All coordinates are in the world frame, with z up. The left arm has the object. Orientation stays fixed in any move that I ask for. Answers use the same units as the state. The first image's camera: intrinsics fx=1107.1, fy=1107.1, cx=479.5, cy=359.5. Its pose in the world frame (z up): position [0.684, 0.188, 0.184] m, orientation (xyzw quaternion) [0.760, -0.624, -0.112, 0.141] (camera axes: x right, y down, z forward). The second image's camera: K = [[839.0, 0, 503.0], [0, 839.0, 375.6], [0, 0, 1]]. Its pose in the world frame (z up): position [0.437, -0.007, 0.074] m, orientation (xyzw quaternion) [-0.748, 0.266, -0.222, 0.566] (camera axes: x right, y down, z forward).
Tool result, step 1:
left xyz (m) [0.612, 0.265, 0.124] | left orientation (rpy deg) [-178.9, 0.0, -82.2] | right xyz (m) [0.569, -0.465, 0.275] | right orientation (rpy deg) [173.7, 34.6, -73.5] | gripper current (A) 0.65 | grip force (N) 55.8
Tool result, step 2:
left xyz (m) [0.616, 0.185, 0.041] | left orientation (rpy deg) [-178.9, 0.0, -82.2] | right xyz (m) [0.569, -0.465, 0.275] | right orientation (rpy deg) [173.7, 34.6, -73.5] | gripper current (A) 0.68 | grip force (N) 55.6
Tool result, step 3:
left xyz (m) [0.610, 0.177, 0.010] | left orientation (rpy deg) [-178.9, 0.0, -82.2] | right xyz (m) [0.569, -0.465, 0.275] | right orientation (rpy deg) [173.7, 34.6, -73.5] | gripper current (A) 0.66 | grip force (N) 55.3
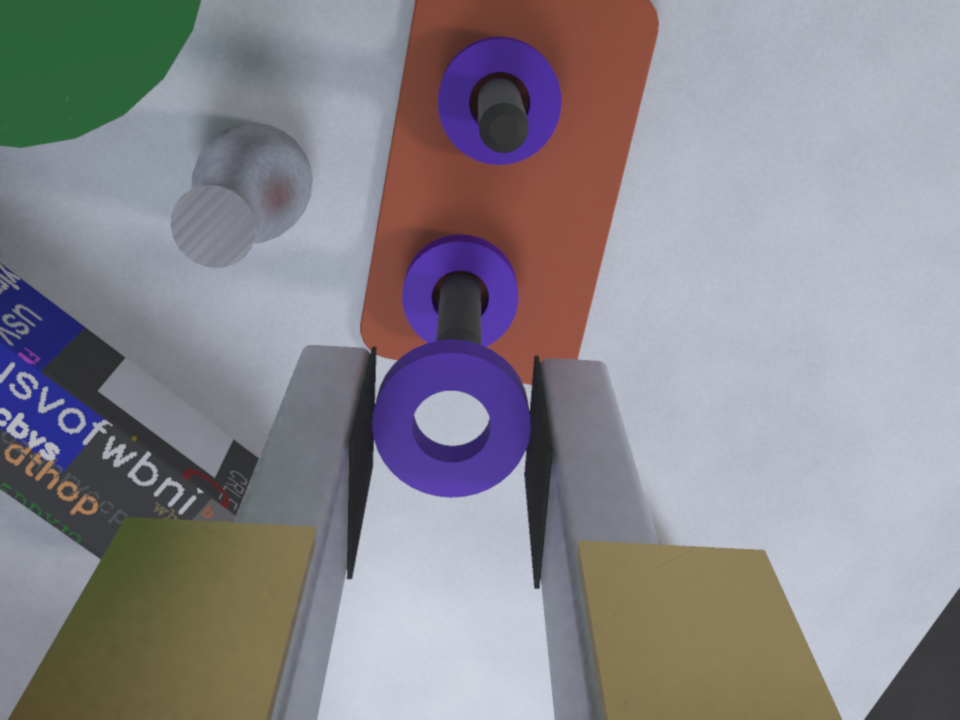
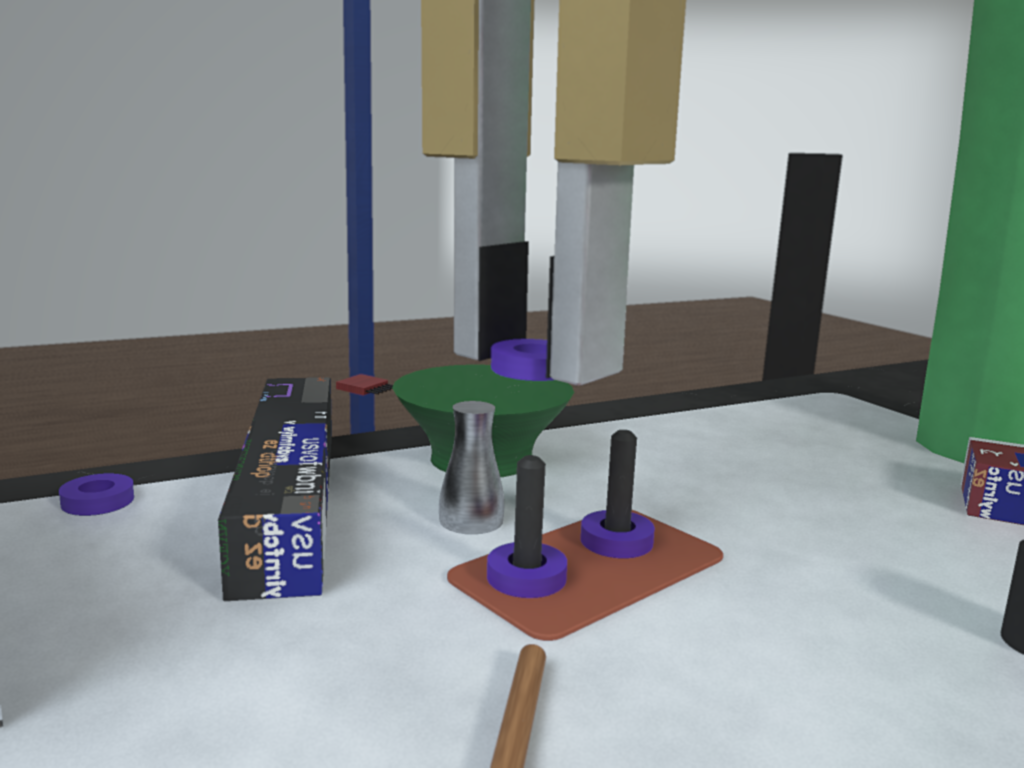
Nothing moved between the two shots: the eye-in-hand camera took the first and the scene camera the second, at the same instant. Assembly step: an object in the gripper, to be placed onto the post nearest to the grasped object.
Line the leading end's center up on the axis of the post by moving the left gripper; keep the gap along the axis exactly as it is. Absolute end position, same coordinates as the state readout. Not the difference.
[0.610, 0.176, 0.010]
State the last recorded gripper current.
0.66 A
